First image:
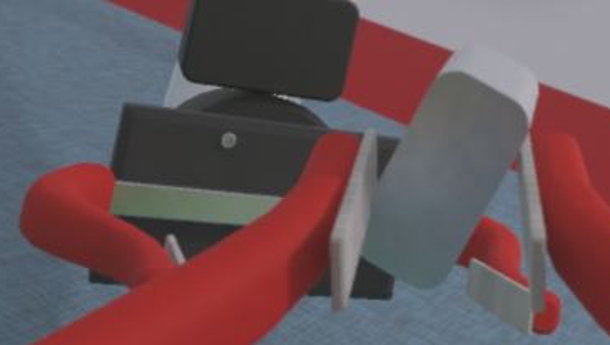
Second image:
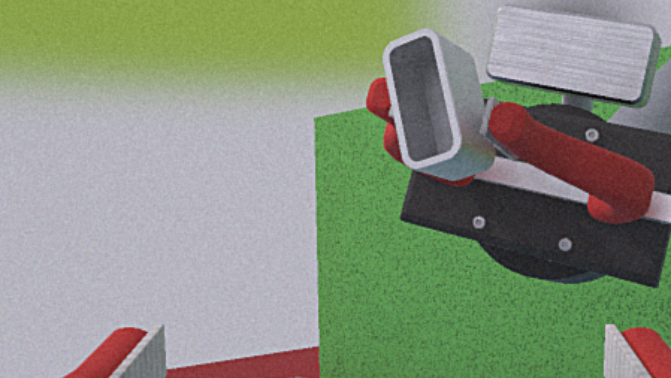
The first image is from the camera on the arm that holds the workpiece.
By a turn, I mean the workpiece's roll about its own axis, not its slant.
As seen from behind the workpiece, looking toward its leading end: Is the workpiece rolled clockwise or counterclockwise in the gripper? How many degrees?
clockwise, 28 degrees
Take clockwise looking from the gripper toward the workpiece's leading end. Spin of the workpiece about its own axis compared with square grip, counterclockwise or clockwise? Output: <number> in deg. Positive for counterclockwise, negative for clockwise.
-28
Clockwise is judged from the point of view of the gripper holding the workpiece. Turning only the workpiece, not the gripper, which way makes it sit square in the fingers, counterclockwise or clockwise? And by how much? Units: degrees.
counterclockwise, 28 degrees
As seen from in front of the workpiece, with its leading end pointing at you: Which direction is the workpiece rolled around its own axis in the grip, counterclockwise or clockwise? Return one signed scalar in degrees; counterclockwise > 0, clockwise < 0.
28
